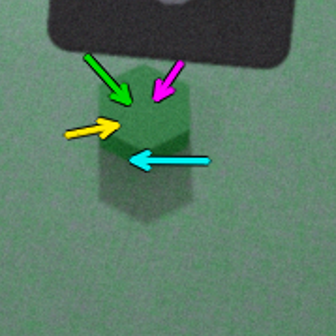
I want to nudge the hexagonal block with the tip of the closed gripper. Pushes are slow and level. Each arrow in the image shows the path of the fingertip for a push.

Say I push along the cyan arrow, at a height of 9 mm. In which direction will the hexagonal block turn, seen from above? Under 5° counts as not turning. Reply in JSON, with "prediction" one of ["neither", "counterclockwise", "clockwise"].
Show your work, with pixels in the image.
The push goes from [207, 161] to [133, 160].
In the image, it goes mostly left.
The center of mass is at [143, 115].
The push's line passes below the center of mass.
Pushing left, below the center of mass, turns it clockwise.
Answer: {"prediction": "clockwise"}
